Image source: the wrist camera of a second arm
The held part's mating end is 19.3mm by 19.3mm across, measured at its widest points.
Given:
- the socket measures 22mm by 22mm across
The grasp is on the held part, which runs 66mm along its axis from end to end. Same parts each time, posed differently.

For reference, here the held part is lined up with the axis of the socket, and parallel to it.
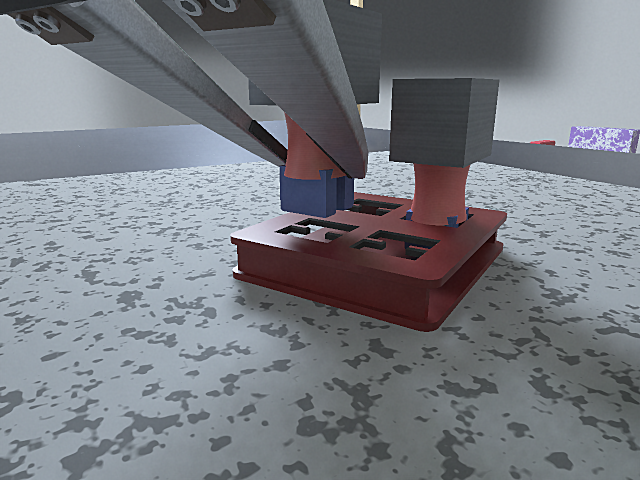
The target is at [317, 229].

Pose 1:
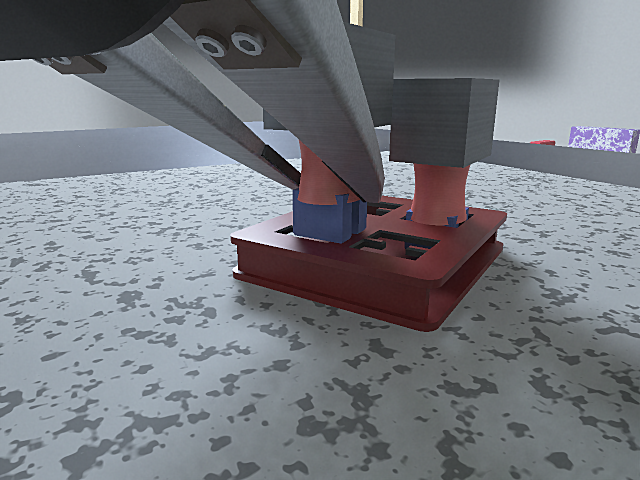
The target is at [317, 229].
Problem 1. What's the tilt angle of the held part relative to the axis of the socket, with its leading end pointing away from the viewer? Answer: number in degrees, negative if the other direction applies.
0

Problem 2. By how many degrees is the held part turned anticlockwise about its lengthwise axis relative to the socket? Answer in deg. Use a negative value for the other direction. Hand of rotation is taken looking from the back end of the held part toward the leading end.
+3

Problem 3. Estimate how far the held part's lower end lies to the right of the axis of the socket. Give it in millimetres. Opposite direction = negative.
+4.7

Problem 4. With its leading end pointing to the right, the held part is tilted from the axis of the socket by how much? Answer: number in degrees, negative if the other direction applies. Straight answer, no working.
0
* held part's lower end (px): [330, 232]
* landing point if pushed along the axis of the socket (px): [330, 234]

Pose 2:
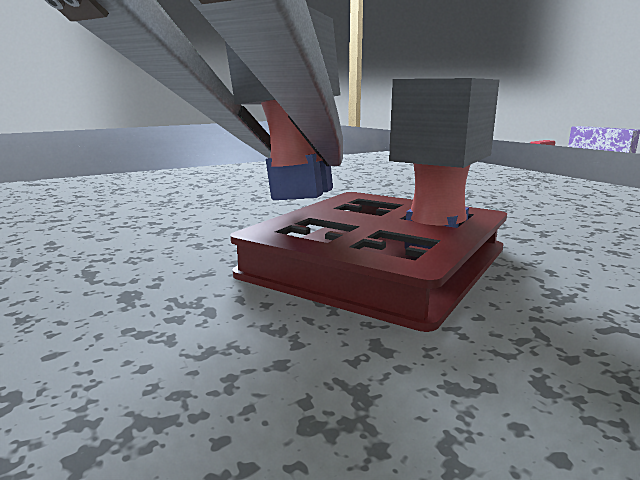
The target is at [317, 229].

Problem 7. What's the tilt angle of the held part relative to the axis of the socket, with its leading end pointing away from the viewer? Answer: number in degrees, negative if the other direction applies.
-4

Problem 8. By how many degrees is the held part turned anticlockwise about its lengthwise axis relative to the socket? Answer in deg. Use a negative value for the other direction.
+13

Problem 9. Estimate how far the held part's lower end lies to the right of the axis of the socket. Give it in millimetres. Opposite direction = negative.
-5.5

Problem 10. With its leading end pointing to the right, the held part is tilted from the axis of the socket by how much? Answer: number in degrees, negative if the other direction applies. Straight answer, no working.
+6
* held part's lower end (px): [303, 194]
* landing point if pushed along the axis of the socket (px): [303, 216]

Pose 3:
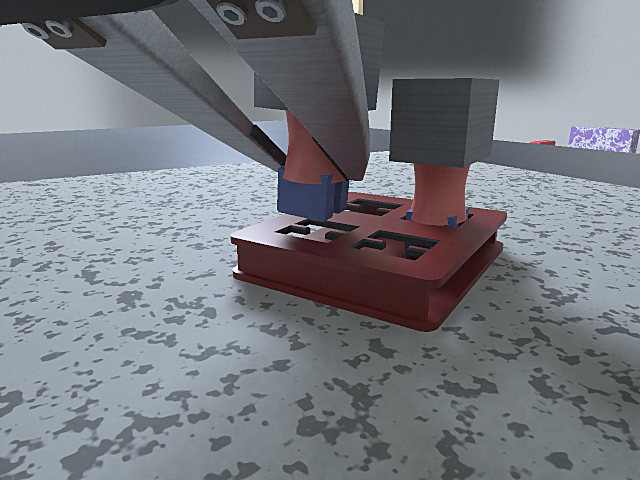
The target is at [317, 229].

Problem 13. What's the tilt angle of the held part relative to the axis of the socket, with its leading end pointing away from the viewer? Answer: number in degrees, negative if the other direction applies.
+2

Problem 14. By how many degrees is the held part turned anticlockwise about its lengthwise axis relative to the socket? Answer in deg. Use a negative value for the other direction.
+6

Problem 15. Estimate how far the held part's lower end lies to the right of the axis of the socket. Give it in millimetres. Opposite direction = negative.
-1.8

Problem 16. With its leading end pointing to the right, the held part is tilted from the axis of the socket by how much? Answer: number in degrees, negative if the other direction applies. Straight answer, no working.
-4
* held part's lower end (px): [312, 211]
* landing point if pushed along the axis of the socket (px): [312, 227]

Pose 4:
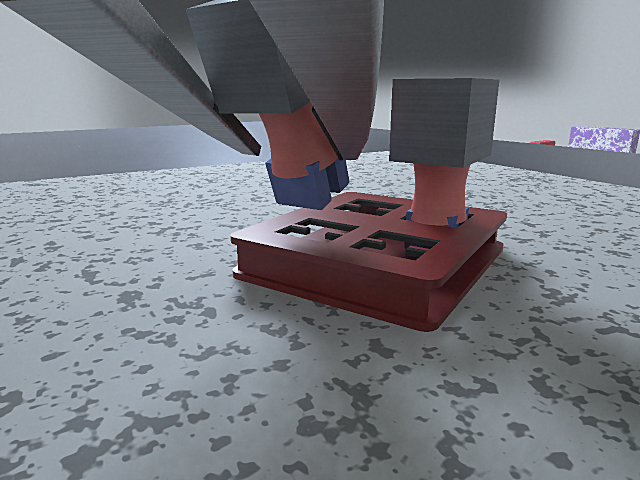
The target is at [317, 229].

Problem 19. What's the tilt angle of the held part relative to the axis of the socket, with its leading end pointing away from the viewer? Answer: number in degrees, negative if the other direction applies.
+15

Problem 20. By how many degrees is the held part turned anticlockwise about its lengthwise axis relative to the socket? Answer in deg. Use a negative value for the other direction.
-1

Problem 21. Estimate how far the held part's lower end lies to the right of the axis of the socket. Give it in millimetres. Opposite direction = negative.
-1.4

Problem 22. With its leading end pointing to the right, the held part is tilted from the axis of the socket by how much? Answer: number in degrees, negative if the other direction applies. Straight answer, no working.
+11
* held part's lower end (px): [313, 194]
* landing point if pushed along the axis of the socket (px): [313, 231]

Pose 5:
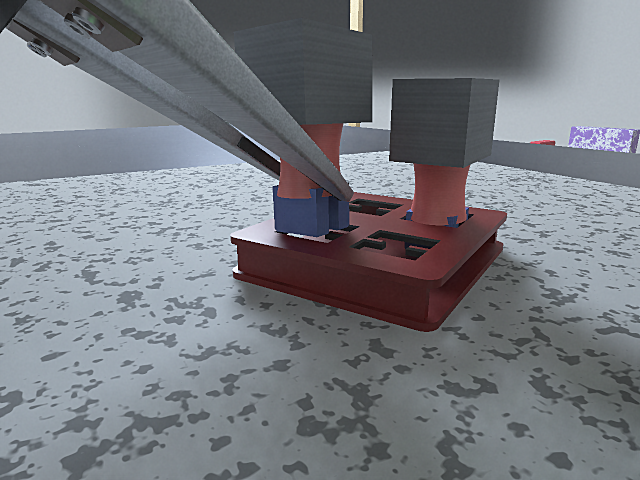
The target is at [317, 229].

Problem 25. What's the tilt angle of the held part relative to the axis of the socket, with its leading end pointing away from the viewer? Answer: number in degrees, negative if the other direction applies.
-4

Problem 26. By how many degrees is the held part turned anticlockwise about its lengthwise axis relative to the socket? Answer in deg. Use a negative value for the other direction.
-4

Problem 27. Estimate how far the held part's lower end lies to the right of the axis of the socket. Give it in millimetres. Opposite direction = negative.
-1.9

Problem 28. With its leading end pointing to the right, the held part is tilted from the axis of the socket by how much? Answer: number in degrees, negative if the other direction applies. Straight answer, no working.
+2
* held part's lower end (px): [312, 229]
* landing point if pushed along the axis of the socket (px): [312, 231]
